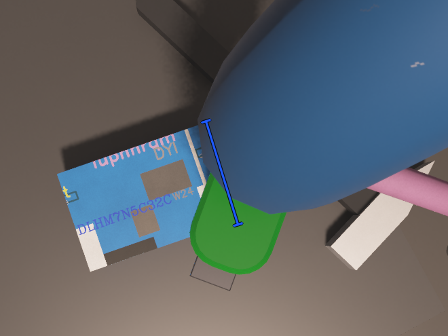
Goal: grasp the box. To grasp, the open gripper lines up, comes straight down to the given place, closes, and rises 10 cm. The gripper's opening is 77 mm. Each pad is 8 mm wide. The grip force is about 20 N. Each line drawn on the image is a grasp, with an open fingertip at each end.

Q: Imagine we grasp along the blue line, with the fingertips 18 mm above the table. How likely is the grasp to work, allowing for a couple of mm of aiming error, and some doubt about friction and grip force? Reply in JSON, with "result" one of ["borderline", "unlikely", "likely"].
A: {"result": "likely"}
